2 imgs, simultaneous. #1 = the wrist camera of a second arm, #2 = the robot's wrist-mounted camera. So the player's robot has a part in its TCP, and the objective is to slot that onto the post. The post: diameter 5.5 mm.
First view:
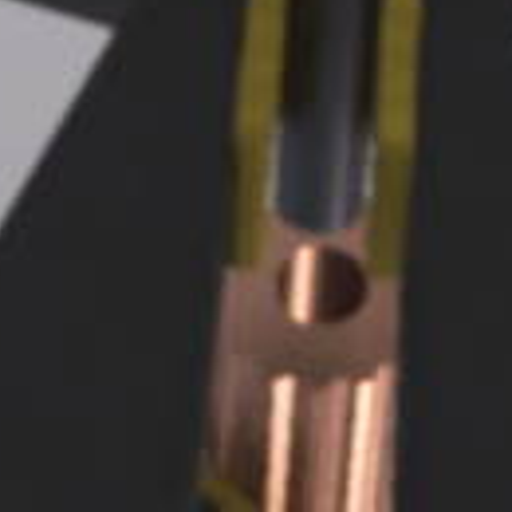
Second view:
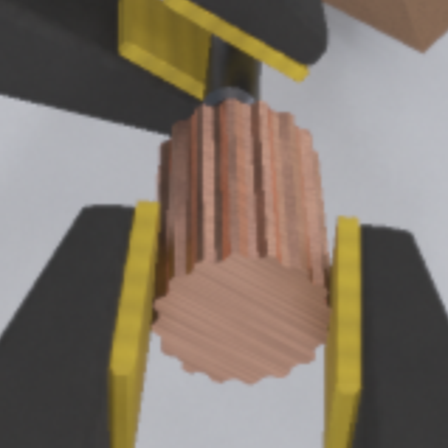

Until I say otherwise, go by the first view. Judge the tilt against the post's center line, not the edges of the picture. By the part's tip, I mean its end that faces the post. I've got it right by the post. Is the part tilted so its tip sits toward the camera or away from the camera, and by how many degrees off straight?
Tip toward the camera, 5.3°

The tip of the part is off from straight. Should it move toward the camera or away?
away

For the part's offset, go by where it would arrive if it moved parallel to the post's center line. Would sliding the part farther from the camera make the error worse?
Yes

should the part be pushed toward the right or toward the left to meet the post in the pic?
toward the left

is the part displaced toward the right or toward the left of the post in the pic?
toward the right
